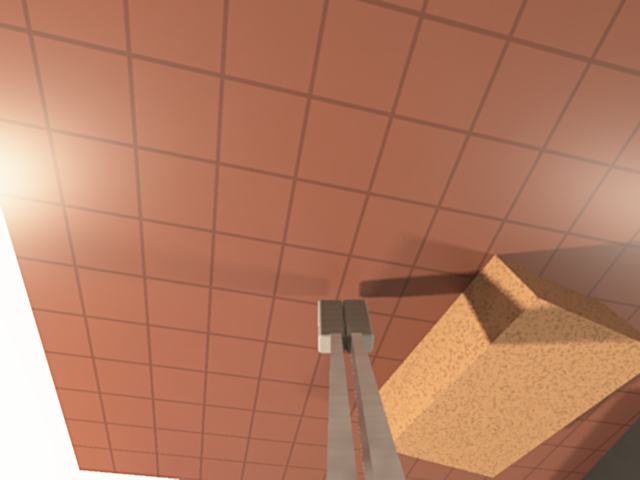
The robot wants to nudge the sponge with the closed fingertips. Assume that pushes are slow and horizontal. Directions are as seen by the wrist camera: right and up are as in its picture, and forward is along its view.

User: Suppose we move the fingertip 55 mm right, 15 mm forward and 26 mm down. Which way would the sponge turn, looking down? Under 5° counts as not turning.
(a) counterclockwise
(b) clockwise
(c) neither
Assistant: c

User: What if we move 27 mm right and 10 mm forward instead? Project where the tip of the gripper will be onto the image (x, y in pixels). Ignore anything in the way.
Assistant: (401, 302)

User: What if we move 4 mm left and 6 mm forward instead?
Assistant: (330, 304)

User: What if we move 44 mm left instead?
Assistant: (234, 307)

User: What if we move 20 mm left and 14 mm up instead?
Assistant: (291, 272)

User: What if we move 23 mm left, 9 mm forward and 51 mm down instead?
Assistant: (286, 421)
